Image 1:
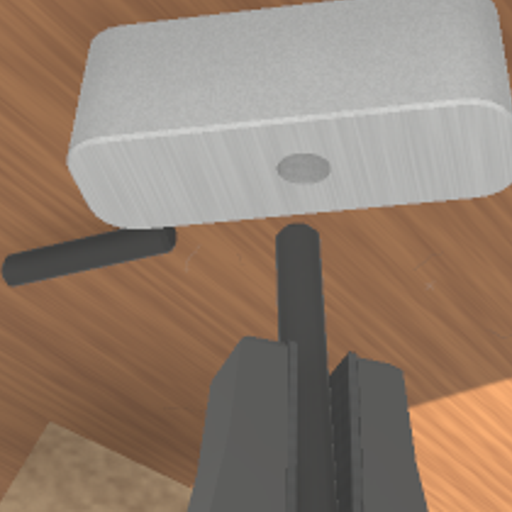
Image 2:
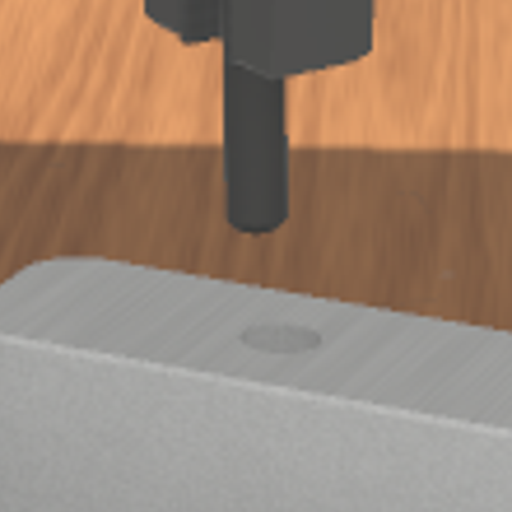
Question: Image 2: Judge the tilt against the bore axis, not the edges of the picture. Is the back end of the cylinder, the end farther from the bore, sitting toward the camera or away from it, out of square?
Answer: Away from it
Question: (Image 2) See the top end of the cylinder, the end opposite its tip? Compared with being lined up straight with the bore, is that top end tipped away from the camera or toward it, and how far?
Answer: Away from the camera, 3 degrees.
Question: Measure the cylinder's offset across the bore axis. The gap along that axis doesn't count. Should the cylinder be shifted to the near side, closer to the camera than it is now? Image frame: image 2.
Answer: No
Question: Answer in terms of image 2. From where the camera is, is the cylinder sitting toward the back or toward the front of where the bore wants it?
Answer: front
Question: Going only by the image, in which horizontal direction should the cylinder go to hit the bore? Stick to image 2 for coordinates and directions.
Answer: Rightward
